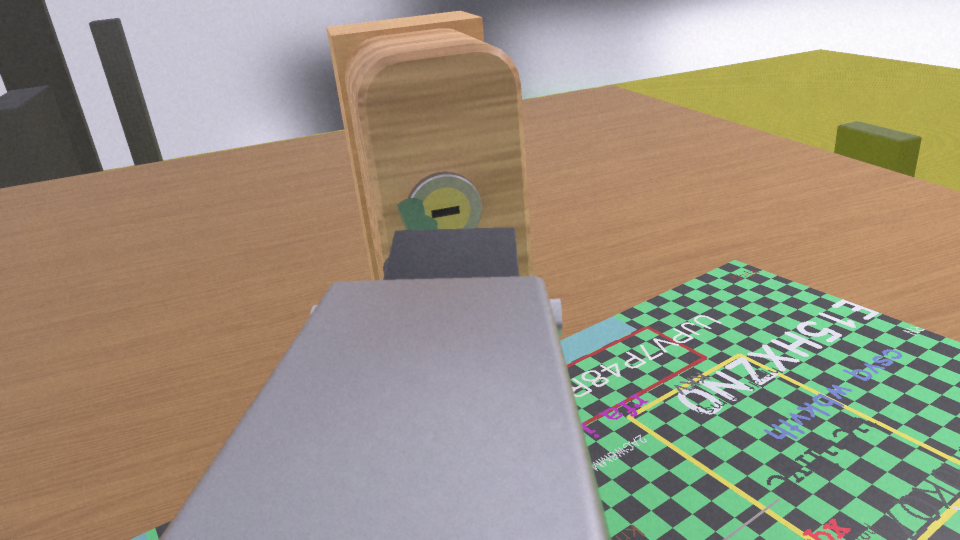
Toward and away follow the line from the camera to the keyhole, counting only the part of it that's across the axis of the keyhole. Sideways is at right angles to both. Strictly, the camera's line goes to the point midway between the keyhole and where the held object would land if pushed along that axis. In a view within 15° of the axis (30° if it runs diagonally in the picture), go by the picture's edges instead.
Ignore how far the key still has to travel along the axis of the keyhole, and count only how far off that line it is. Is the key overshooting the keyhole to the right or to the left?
left

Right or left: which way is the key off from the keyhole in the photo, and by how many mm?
Left, 7 mm

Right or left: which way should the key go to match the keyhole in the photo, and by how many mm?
Right, 7 mm

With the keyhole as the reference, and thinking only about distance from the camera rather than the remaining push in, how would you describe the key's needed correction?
Further from the camera

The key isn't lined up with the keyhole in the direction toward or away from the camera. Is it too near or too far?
Too near

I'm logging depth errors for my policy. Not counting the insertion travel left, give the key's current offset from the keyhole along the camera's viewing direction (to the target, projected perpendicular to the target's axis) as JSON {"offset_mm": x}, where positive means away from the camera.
{"offset_mm": -8}
